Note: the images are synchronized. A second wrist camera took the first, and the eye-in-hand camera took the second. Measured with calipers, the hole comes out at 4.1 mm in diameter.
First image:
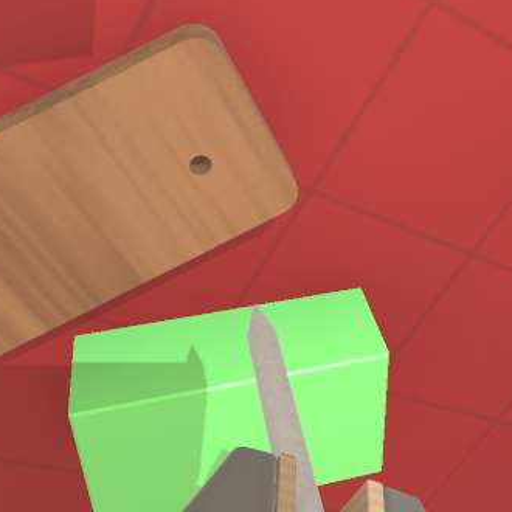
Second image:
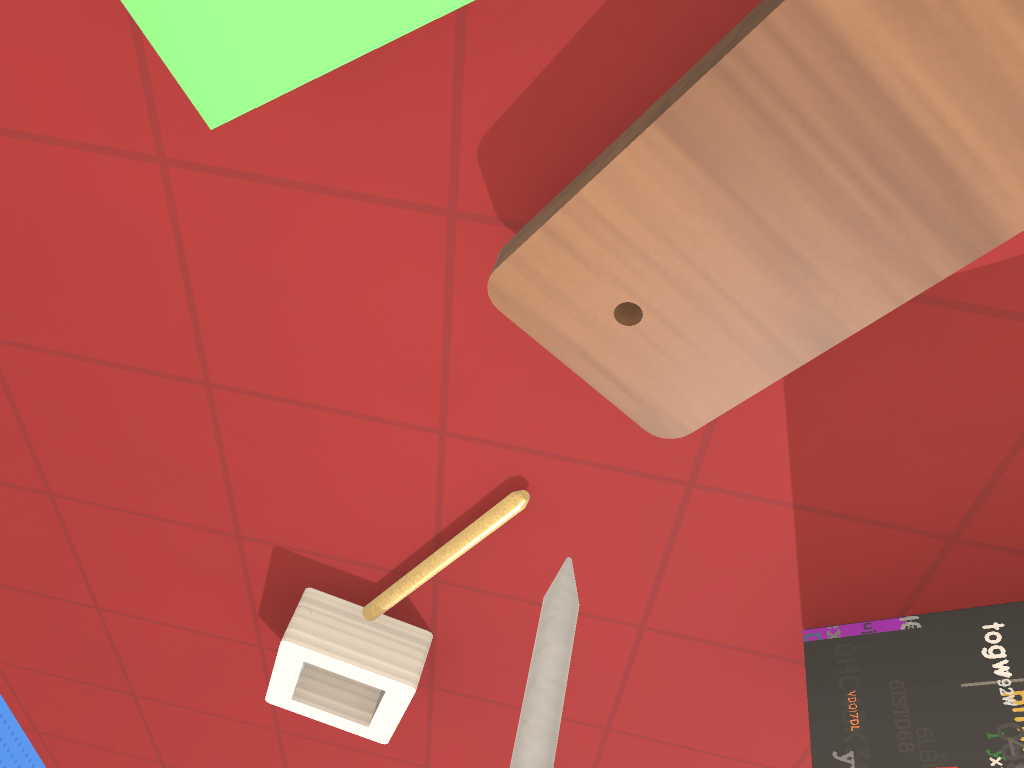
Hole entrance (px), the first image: (200, 165)
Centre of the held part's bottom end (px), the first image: (254, 306)
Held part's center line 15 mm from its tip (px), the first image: (275, 394)
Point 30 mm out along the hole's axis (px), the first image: (219, 269)
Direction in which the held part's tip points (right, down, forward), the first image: [-0.24, -0.46, 0.85]
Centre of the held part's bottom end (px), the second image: (569, 558)
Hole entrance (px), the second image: (628, 314)
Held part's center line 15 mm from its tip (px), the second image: (546, 685)
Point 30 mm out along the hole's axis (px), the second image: (603, 463)
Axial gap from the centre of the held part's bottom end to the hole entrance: 41.4 mm
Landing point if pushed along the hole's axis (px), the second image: (611, 332)
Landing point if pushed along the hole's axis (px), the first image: (219, 152)
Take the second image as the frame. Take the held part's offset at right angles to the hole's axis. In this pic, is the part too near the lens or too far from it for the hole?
Too far
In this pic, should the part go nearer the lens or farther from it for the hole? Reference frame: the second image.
Nearer
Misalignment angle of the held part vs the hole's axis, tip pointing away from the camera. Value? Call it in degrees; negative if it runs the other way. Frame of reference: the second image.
-1
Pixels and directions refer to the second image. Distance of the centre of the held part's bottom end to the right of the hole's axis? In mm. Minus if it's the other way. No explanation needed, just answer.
-1.9
